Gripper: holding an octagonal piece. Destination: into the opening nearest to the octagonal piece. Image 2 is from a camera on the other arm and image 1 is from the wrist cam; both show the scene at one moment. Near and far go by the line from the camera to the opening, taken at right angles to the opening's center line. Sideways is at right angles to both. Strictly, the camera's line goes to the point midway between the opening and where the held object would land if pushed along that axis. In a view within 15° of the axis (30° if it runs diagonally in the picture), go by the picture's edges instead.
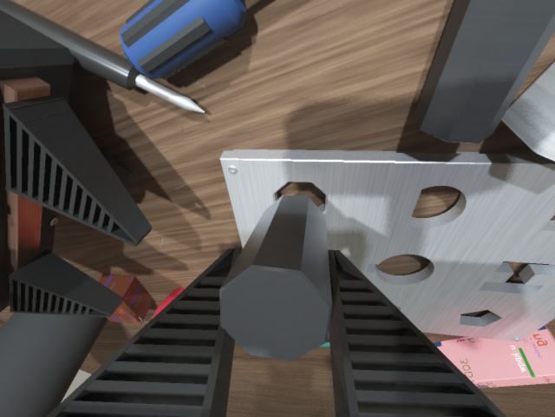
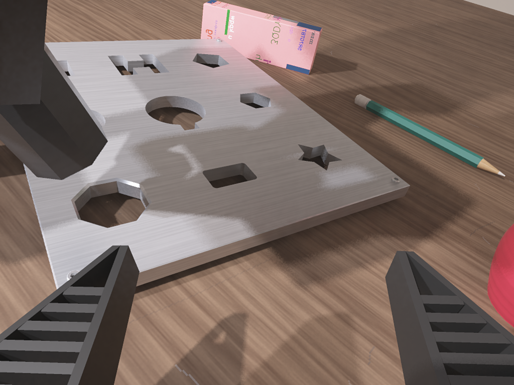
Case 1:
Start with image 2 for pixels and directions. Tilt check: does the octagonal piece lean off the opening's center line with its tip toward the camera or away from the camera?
away

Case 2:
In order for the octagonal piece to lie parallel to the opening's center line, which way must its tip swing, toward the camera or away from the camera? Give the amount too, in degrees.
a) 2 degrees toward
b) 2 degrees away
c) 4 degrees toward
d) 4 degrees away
c

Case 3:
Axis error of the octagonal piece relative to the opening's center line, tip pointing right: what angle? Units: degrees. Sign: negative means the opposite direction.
25

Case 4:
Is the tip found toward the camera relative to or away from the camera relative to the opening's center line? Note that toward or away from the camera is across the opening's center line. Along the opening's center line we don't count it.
toward

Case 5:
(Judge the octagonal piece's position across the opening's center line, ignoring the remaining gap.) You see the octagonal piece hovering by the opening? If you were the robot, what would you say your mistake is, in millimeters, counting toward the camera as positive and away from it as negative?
+2.7 mm
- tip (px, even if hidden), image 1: (294,224)
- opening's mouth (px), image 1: (300,203)
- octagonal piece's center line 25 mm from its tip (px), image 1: (287,253)
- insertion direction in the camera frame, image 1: [0.13, -0.69, 0.71]
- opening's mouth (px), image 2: (112,200)
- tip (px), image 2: (71,151)
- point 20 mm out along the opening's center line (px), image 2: (109,159)
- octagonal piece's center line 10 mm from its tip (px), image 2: (53,129)
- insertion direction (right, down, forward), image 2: [-0.17, 0.77, 0.61]
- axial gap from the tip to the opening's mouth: 26.2 mm
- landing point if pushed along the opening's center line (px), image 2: (79,209)
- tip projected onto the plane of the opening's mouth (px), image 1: (298,184)

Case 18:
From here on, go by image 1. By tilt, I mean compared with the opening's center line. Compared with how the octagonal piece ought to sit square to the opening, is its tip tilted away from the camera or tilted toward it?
Away from the camera

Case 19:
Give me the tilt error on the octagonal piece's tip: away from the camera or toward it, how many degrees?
Away from the camera, 25°
